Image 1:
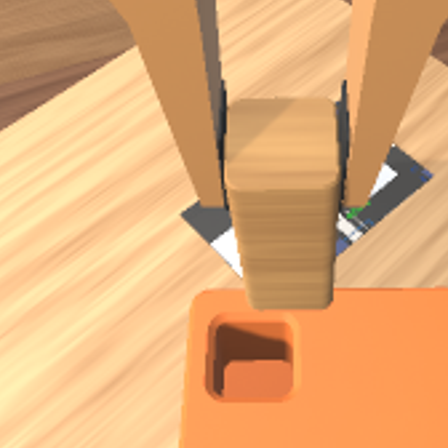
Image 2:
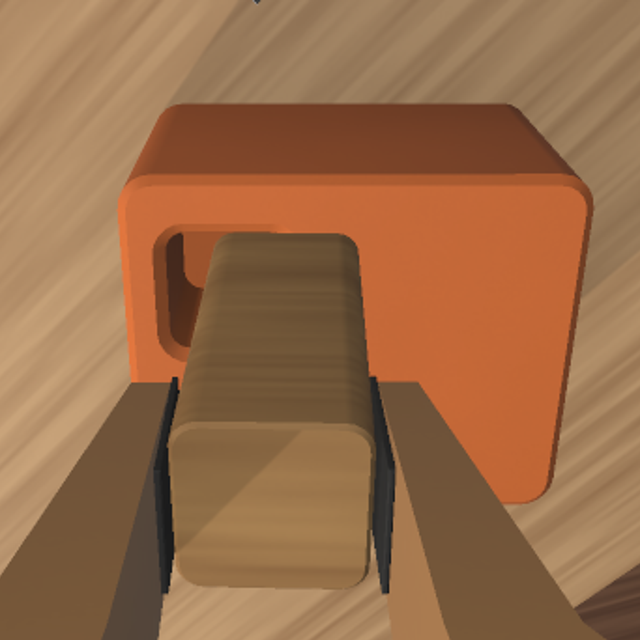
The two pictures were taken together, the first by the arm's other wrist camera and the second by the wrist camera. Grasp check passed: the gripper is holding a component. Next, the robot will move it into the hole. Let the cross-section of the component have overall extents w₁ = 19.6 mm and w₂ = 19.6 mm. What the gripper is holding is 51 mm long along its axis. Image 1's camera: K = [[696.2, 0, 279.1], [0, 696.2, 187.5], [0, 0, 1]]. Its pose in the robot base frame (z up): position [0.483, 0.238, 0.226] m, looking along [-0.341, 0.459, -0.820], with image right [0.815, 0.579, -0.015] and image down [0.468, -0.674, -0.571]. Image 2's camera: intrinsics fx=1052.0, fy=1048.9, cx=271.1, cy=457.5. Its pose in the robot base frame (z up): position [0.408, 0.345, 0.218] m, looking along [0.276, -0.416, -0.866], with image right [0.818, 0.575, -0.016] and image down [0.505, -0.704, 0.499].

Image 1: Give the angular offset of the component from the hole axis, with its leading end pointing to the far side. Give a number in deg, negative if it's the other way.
+2
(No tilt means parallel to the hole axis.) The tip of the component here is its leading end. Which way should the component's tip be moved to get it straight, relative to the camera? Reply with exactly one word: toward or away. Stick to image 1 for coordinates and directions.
toward
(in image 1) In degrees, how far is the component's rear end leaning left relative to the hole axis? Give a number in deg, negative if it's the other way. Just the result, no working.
+1
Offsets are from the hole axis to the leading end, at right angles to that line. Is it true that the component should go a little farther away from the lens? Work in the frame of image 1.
No
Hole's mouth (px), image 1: [253, 355]
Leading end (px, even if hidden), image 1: [289, 272]
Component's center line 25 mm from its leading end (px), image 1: [286, 218]
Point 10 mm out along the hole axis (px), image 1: [251, 339]
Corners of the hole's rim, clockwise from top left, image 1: [215, 318], [292, 317], [293, 394], [211, 394]
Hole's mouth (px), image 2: [228, 295]
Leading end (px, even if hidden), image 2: [285, 299]
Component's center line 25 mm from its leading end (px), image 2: [280, 384]
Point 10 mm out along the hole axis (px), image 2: [225, 318]
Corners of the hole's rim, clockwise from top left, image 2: [163, 235], [291, 235], [290, 352], [169, 352]
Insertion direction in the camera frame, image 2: [0.02, -0.50, 0.87]
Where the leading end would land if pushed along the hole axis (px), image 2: [286, 238]
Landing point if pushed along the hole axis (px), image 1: [289, 319]
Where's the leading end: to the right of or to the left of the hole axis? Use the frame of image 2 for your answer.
Right
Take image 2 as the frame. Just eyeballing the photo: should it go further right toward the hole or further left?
It should go further left.
